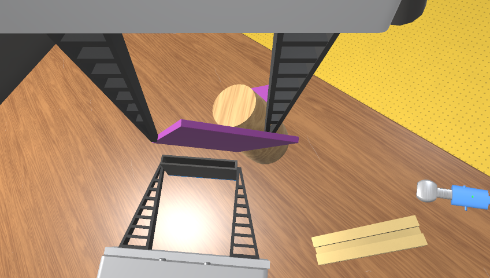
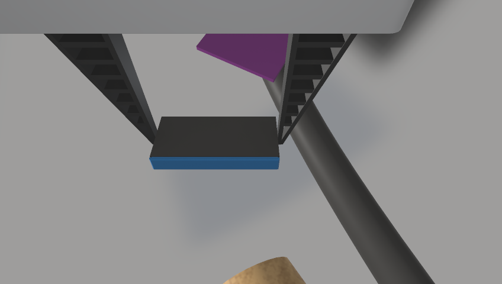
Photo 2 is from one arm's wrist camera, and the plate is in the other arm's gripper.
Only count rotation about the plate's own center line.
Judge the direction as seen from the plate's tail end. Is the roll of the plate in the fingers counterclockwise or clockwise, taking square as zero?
clockwise
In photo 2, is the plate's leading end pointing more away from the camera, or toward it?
toward
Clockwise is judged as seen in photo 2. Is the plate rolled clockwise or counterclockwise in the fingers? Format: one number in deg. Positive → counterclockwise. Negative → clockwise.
4
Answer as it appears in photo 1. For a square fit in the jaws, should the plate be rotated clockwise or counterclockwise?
counterclockwise
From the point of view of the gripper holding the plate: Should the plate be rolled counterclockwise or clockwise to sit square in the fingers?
counterclockwise
